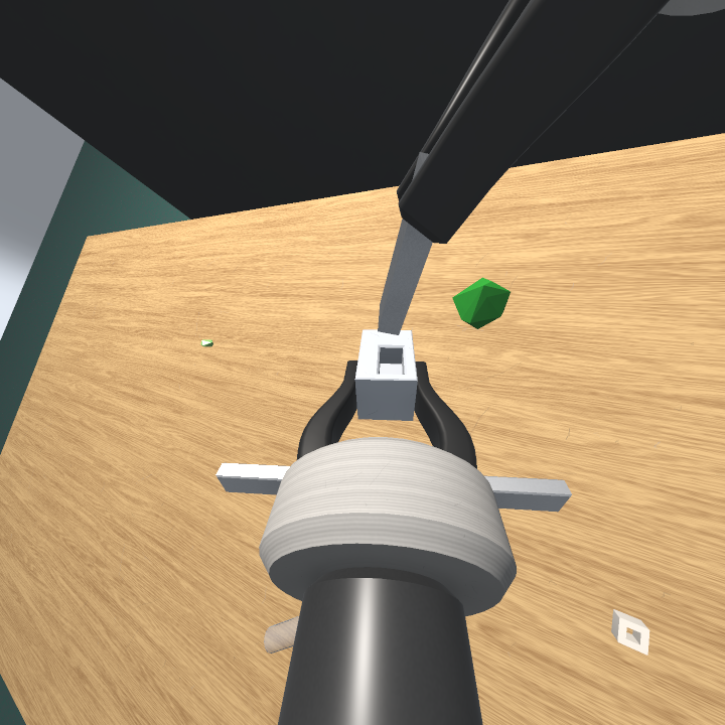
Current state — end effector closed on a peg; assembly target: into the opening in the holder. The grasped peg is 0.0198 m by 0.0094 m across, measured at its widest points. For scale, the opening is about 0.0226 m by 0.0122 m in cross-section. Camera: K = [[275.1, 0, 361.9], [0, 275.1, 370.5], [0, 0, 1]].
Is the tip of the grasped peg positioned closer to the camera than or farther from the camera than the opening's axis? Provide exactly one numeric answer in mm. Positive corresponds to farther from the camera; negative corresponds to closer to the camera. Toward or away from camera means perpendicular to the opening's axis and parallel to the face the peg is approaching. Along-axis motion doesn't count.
0.8
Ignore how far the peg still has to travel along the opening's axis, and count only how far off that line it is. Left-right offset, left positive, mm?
1.8 mm
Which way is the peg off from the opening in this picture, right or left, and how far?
Left, 1.8 mm
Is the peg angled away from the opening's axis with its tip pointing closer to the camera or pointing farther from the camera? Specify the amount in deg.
11° farther
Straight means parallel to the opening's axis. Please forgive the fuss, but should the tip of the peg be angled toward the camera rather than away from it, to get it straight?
Yes
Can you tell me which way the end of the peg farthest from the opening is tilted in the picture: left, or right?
Right
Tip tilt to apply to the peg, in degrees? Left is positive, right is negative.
-13°
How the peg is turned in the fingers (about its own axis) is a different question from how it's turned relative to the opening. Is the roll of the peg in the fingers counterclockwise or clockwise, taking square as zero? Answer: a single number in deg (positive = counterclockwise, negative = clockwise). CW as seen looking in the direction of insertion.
1
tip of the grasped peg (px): (388, 318)
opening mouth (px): (391, 358)
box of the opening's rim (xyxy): [378, 346, 404, 373]
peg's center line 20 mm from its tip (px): (400, 280)
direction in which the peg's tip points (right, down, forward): [-0.16, 0.63, 0.76]
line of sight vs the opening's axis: 54°
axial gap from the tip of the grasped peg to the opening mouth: 21.8 mm
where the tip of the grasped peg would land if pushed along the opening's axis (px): (387, 357)
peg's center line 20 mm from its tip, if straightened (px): (389, 275)
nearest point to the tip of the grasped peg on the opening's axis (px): (392, 319)
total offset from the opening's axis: 2.0 mm
